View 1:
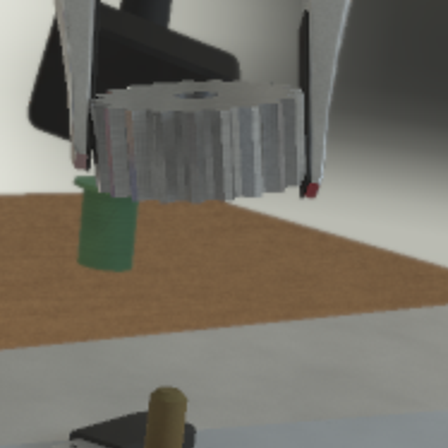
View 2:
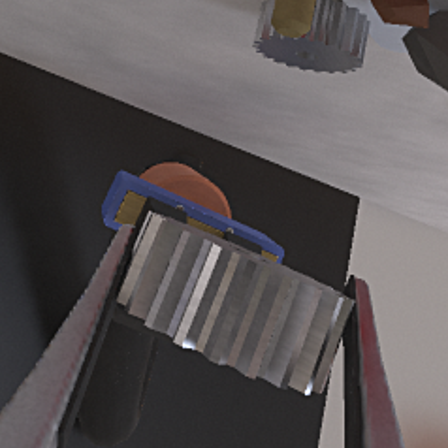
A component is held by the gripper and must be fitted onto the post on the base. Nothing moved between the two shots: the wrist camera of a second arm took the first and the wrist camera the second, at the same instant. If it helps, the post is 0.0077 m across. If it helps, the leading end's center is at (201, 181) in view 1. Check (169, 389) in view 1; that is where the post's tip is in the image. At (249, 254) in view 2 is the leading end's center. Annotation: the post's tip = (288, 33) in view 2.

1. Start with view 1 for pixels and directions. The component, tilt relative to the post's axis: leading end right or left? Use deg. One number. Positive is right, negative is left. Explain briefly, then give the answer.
Leading end at (201, 181)
10 mm back along its center line: (198, 125)
If it were straight, that would be at (207, 125)
The difference has a component of 9.2 px left
At about 5.41 px/mm, that's 9.2 / 5.41 = 1.7 mm
Its rear end leans asin(1.7 / 10) = 10° that way, so its leading end points right
Answer: +10
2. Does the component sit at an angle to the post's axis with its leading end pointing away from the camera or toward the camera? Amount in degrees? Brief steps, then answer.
If it were straight, the component would be seen about 82° from end-on
It's seen about 79° from end-on
Its rear end leans 82 - 79 = 3° toward the camera, so its leading end points away from the camera
Answer: Away, 3 degrees
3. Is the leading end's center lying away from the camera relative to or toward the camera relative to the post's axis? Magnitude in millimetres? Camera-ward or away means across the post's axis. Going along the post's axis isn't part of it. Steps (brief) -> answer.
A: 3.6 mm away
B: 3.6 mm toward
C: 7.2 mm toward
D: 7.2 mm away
View 1: leading end at (201, 181), post at (169, 389)
View 2: leading end at (249, 254), post at (288, 33)
Let g be the gap along the axis, d the offset away from view 1's camera, and s the offset to the right in view 1
s ≈ 1.7 mm
In view 1 it looks 39.1 mm out along the axis: 0.97 g + 0.26 d = 39.1
In view 2 it looks 40.4 mm out along the axis: 0.95 g - 0.31 d + 0.05 s = 40.4
Solving: g = 41.3 mm, d = -3.6 mm
Answer: B
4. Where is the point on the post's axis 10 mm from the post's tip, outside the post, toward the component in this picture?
(174, 340)
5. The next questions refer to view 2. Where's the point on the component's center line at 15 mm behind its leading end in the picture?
(217, 335)
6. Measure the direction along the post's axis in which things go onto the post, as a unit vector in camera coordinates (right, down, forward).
[0.22, -0.95, 0.24]
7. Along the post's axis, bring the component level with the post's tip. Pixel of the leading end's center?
(293, 39)
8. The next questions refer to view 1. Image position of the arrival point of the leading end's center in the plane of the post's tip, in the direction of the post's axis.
(177, 395)
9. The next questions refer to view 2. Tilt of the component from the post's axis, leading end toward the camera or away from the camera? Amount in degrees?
Toward, 1 degree
